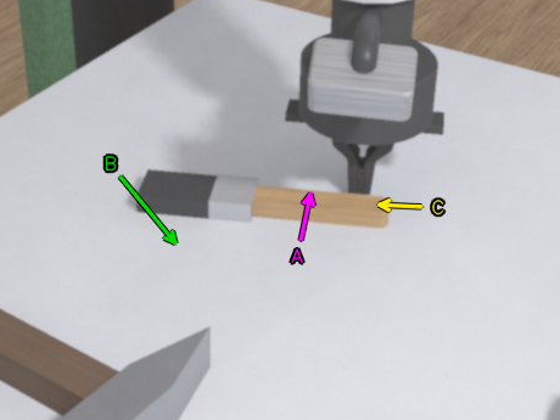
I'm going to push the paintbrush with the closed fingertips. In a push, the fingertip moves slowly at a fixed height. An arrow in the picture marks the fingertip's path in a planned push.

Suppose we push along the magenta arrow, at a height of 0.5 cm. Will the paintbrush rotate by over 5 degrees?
Yes.

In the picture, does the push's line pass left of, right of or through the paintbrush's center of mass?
Right of it

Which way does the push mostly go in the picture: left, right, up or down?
up
